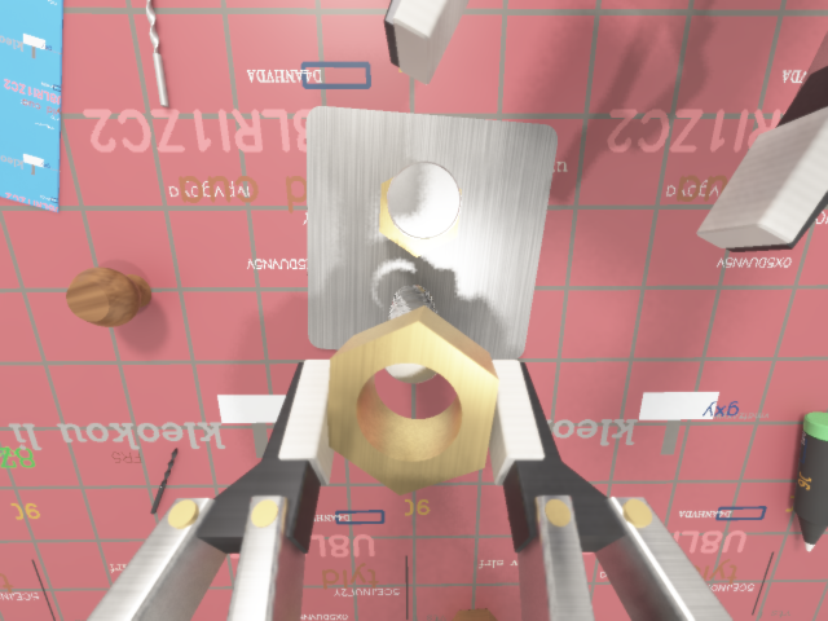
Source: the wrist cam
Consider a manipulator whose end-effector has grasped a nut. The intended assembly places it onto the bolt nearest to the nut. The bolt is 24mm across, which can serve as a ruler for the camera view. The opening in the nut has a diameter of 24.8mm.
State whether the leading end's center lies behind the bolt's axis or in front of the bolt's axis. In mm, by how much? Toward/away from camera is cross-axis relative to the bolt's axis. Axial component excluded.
Behind, 0.2 mm
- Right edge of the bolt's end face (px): (444, 353)
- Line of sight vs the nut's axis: 23 deg
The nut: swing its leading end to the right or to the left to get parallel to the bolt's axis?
Left
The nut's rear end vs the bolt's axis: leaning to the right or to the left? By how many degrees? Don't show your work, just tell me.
Left, 6 deg
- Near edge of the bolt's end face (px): (412, 324)
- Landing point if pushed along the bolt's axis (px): (415, 354)
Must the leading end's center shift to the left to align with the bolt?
Yes
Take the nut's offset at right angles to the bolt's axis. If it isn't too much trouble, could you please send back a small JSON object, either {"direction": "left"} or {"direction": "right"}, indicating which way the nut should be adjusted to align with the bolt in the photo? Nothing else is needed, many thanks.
{"direction": "left"}
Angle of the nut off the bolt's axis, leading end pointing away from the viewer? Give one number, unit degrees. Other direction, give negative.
2
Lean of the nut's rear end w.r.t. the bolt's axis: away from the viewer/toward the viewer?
Toward
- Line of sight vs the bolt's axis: 20 deg
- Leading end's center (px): (416, 380)
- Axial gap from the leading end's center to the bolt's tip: 20.8 mm
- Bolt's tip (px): (412, 354)
